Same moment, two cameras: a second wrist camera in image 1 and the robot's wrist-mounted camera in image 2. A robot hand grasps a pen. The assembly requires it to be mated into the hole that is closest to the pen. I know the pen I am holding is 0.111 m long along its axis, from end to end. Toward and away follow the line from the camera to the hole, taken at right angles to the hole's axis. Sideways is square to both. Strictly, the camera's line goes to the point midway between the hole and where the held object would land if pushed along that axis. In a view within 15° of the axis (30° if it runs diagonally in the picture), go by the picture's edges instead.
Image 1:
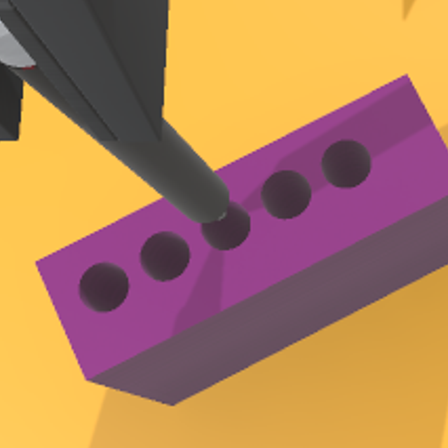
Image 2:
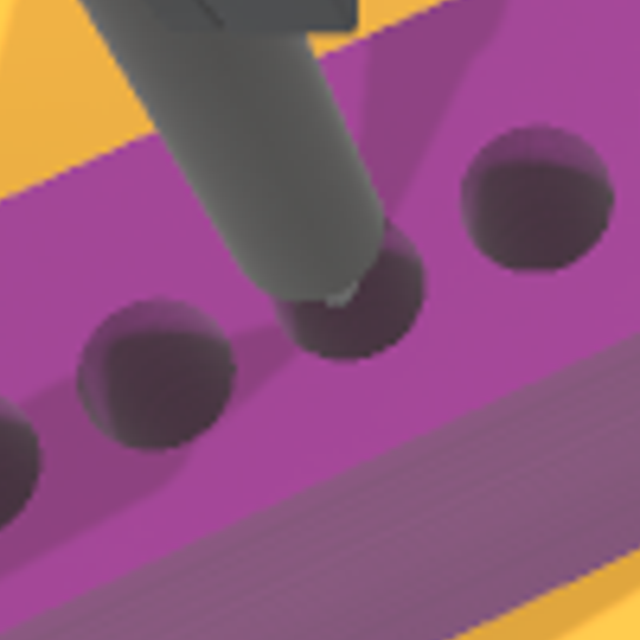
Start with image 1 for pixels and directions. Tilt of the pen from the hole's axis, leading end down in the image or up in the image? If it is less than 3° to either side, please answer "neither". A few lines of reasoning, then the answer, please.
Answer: Leading end at [223, 216]
50 mm back along its center line: [151, 148]
If it were straight, that would be at [151, 142]
The difference has a component of 5.2 px down in the image
At about 6.53 px/mm, that's 5.2 / 6.53 = 0.8 mm
Its rear end leans asin(0.8 / 50) = 1° that way, so its leading end points up in the image
Final answer: neither
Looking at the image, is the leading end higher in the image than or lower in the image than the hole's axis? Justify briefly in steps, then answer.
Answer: Leading end at [223, 216], hole at [225, 225]
Gap along the axis ≈ 1.7 mm
Pushed straight in, it lands at [225, 218]
Its miss has a component of 6.6 px up in the image
Scale that way ≈ 5.24 px/mm
Offset = 6.6 / 5.24 = 1.3 mm
Final answer: higher
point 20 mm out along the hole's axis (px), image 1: [200, 200]
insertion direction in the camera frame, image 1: [0.07, 0.25, 0.97]
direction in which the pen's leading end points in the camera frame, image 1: [0.08, 0.23, 0.97]
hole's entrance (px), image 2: [348, 285]
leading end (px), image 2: [343, 299]
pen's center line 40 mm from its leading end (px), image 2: [237, 95]
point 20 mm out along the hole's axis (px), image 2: [300, 198]
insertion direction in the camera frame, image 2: [-0.05, 0.28, 0.96]
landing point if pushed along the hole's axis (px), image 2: [347, 305]
